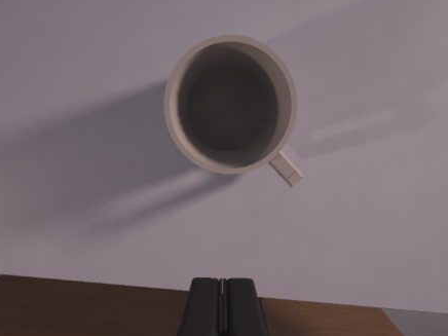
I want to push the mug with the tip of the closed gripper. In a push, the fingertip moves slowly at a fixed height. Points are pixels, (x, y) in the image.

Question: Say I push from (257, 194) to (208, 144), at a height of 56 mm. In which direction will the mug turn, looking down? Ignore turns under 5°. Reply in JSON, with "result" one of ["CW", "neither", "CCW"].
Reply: {"result": "CW"}
